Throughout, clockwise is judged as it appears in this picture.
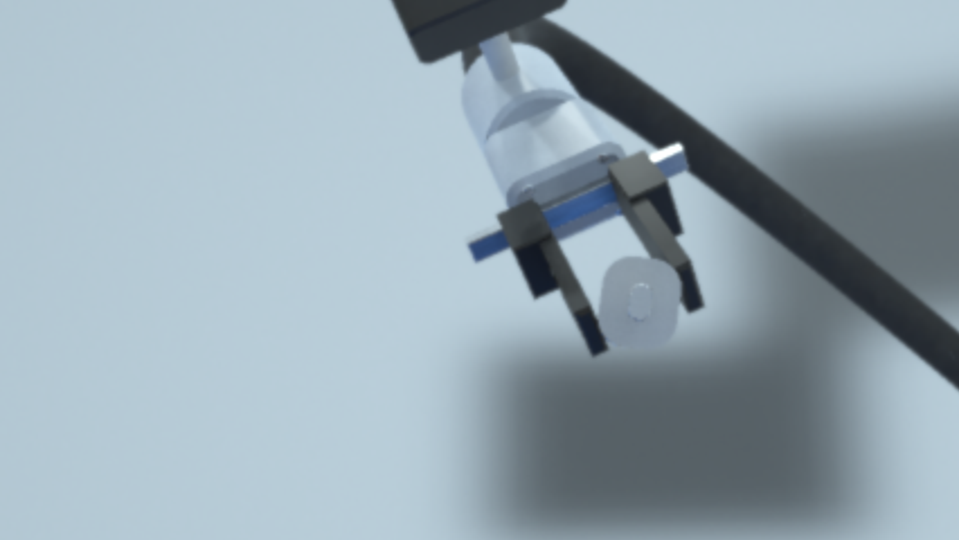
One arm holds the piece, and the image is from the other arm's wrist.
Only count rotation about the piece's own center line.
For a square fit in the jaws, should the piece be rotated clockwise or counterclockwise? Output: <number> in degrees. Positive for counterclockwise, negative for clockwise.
31

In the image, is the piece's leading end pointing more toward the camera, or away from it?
Toward

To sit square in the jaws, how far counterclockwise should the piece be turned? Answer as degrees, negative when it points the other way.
31
